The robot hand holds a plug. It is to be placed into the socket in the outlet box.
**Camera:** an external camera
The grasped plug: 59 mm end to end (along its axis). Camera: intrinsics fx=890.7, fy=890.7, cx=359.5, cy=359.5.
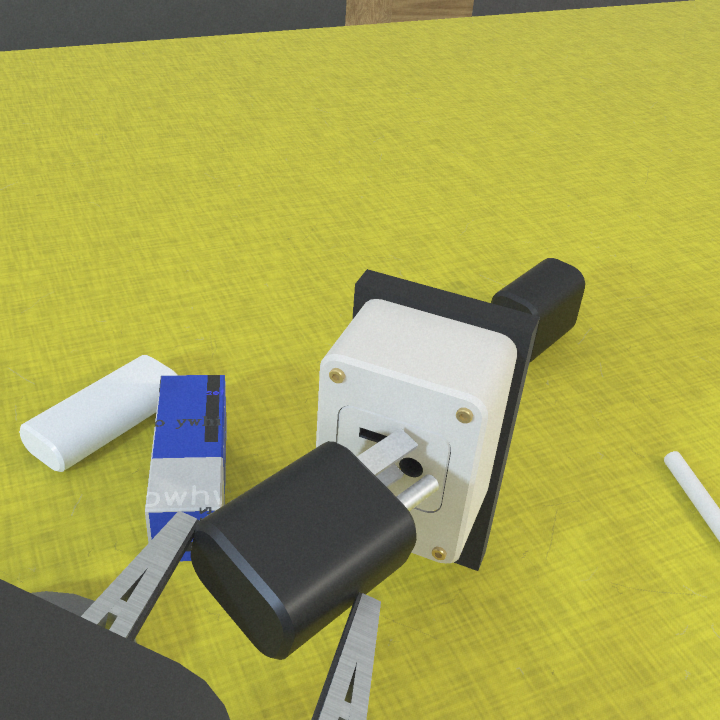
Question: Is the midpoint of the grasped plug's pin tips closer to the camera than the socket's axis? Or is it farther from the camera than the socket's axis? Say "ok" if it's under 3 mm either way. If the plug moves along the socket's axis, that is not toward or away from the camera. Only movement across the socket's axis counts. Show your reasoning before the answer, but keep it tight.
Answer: Tip at (416, 465), socket at (390, 460)
Gap along the axis ≈ 3.6 mm
Pushed straight in, it lands at (421, 456)
Its miss has a component of 18.3 px closer to the camera
Scale that way ≈ 2.71 px/mm
Offset = 18.3 / 2.71 = 6.8 mm
So: closer

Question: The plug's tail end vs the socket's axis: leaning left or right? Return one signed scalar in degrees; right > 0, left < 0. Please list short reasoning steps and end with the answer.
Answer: Tip at (416, 465)
50 mm back along its center line: (266, 571)
If it were straight, that would be at (337, 614)
The difference has a component of 83.9 px left
At about 4.64 px/mm, that's 83.9 / 4.64 = 18.1 mm
Its tail end leans asin(18.1 / 50) = 21° that way, so its tip points right
So: -21

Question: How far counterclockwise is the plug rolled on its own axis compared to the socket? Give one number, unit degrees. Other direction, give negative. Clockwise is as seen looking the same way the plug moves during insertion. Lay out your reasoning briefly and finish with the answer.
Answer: Across its tip, its midline runs from (394, 444) to (439, 488)
Matched to the socket, that would run from (392, 449) to (441, 483)
So it's rolled about 14° clockwise
So: -14
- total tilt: 22°
